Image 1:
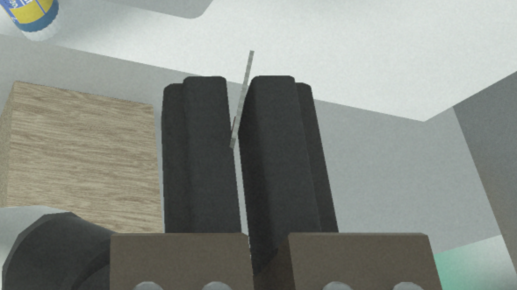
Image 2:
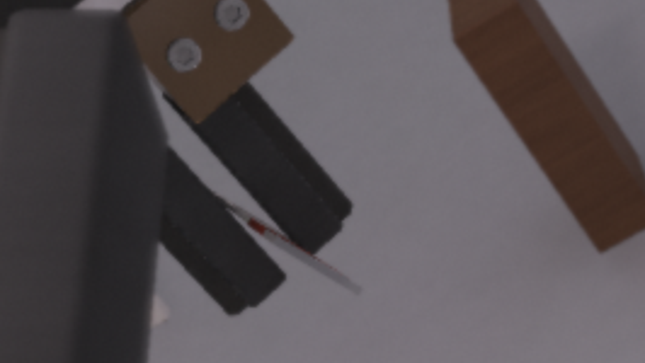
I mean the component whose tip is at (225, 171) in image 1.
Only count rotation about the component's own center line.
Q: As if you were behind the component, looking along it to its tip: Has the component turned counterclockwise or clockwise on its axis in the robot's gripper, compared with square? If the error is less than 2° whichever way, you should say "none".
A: Clockwise
